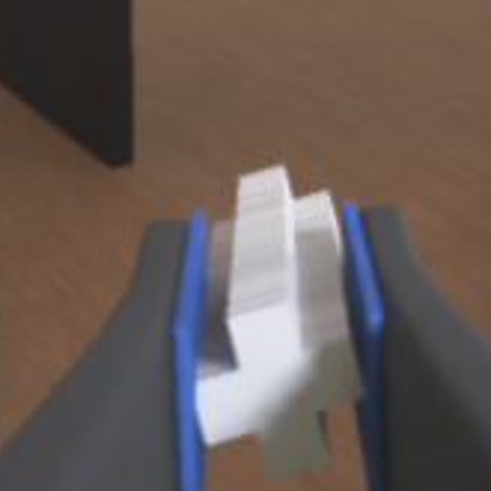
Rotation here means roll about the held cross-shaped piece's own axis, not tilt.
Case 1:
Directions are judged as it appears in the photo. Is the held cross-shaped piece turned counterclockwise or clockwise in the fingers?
Counterclockwise
